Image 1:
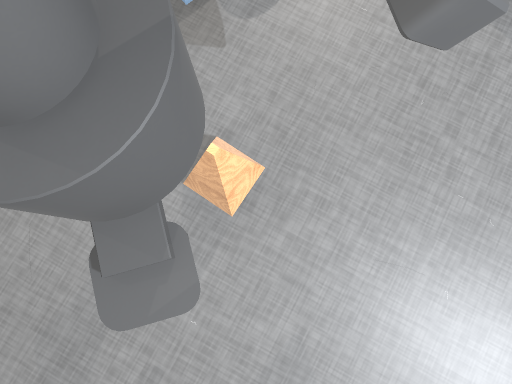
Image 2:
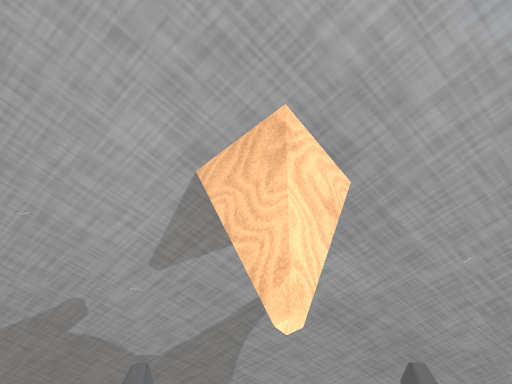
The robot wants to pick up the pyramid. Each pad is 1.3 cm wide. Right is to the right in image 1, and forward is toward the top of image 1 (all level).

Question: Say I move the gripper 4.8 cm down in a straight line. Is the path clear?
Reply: Yes.
